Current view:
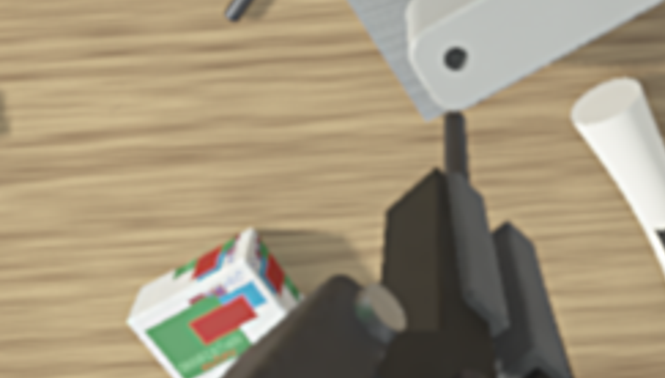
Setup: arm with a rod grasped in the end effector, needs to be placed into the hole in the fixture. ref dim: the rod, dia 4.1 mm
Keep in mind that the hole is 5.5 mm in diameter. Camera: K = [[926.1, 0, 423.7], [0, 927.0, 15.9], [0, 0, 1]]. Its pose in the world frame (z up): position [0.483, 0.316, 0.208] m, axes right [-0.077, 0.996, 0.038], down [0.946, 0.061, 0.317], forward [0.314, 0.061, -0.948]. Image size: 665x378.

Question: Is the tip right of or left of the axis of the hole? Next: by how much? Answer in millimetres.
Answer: Left, 2 mm

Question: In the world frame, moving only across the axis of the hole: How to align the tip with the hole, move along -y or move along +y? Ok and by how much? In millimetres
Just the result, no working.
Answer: +y, 2 mm

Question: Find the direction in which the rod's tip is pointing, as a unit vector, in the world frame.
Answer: [-0.04, 0.05, -1.00]

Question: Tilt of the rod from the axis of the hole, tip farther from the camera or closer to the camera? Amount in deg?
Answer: Closer, 1.5°

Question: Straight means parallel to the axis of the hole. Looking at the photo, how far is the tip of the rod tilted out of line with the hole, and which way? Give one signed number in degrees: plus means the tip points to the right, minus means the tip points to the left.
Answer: 3.1°

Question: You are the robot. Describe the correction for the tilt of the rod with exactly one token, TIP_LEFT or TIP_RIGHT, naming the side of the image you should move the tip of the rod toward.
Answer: TIP_LEFT

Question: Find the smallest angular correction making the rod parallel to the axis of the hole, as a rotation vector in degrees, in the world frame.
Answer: [-3, -2, 0]

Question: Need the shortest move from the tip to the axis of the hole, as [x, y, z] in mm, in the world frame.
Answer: [0.1, 2.5, 0.0]
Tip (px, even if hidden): (454,120)
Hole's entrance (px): (456,59)
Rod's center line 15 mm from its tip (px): (456,162)
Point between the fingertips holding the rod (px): (462,236)
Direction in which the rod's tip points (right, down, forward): [0.01, -0.35, 0.94]
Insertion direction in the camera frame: [-0.04, -0.32, 0.95]
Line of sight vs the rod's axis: 26.9°
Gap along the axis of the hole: 30 mm
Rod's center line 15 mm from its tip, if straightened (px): (461,160)
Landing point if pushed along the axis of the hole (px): (444,57)
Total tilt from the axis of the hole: 3.4°
